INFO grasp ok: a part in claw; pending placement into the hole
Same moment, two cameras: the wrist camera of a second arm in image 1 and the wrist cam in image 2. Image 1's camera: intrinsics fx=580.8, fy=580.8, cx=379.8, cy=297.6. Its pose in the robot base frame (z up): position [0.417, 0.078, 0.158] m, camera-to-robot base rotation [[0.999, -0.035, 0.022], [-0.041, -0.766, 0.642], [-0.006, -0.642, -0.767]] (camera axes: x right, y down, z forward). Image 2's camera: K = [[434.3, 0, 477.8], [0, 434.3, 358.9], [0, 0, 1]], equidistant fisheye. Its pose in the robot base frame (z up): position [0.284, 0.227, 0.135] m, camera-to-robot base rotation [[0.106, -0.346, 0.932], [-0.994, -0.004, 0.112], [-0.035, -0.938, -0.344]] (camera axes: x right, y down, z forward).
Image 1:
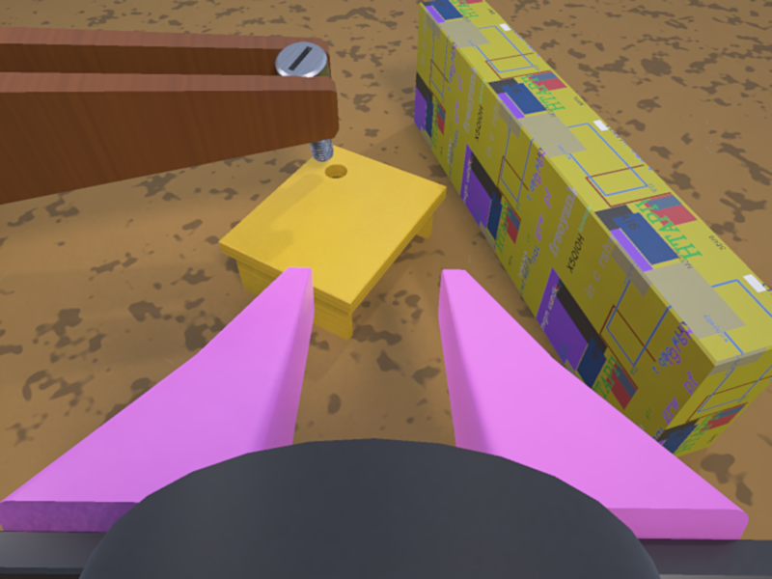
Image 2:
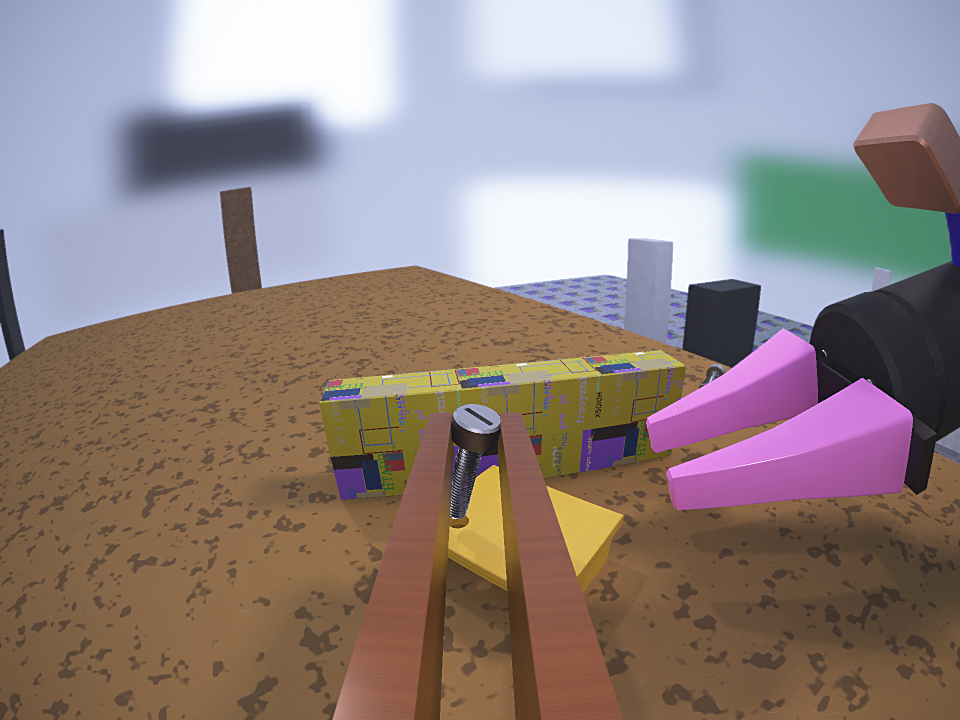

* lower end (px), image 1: (323,153)
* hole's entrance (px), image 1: (336,171)
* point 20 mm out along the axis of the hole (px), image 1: (332,124)
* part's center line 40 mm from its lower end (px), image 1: (302,64)
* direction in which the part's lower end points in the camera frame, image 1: [0.07, 0.44, 0.90]
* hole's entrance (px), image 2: (457,521)
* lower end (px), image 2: (455,512)
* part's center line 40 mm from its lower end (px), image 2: (477,422)
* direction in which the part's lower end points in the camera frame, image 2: [-0.20, 0.88, 0.43]
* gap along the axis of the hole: 0.0080 m
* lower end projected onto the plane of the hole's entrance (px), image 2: (456,528)
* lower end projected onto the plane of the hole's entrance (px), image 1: (325,172)
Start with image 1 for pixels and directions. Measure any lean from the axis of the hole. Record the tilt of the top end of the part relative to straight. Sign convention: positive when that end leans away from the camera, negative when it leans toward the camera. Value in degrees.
-14°
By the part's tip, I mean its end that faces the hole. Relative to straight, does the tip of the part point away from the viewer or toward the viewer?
away
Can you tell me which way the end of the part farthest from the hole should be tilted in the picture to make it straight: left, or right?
Right
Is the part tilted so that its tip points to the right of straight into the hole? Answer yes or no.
yes
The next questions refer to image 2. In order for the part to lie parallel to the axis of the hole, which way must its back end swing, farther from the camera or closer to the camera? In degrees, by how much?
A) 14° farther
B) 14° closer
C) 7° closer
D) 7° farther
D
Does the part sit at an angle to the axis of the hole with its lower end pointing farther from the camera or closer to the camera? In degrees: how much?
farther, 7°
